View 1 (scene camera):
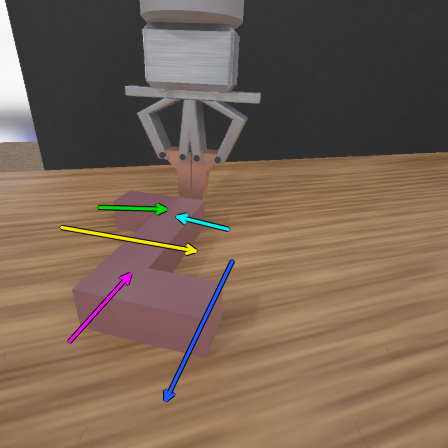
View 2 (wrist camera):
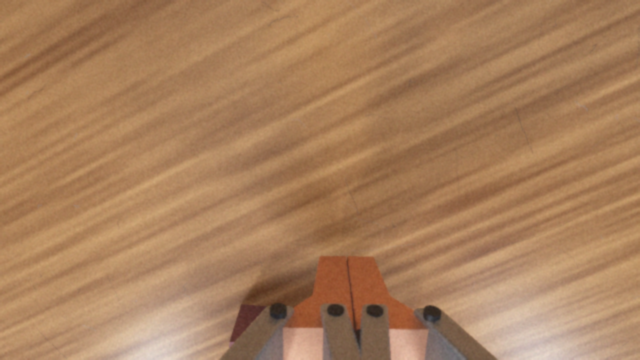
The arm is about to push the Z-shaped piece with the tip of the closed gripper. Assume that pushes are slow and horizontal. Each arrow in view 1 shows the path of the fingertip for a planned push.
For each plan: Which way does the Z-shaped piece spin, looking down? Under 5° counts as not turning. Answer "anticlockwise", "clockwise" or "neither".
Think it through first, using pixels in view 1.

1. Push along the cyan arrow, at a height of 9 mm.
Center of mass: (157, 249)
Path: (228, 229) to (178, 216)
Looking along the push, its line passes 42 mm right of the center of mass.
Pushing on the right turns it counterclockwise.
Answer: anticlockwise
